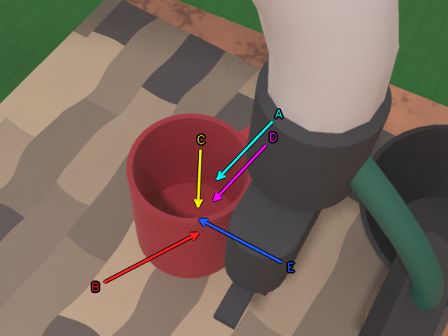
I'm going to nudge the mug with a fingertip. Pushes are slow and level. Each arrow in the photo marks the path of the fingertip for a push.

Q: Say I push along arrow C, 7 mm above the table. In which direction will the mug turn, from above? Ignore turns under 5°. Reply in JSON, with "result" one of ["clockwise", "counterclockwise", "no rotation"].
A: {"result": "no rotation"}

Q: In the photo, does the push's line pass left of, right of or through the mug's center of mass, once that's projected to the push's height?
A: Through it

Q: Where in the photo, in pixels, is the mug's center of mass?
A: [197, 198]

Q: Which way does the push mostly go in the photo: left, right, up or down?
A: down

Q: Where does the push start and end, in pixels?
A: From [200, 150] to [198, 206]
